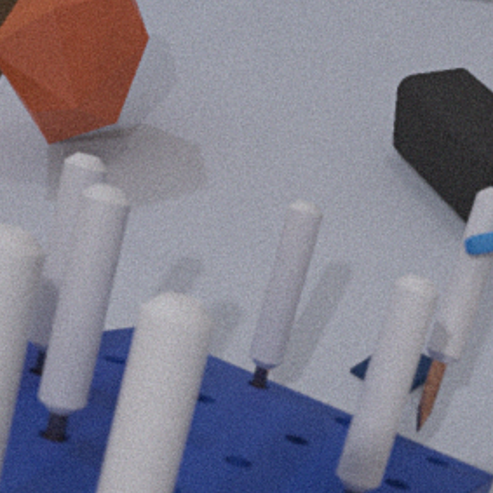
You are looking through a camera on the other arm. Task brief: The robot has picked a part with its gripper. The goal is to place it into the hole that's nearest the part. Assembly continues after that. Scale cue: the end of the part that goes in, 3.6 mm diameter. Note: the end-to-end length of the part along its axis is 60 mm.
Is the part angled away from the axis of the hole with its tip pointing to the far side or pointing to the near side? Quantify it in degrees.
Near side, 14 degrees
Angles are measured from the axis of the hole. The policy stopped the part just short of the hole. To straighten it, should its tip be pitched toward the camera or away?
Its tip should be pitched away from the camera.
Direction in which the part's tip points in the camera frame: [-0.32, 0.95, 0.03]
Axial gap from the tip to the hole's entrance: 6 mm
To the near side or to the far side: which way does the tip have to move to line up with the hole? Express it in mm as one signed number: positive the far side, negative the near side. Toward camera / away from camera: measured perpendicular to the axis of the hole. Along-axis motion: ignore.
+2
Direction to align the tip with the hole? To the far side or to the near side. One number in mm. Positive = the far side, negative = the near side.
+2
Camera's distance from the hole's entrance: 25.1 cm
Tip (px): (416, 432)
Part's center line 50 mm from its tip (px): (484, 231)
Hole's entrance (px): (437, 461)
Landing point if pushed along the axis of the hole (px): (409, 454)
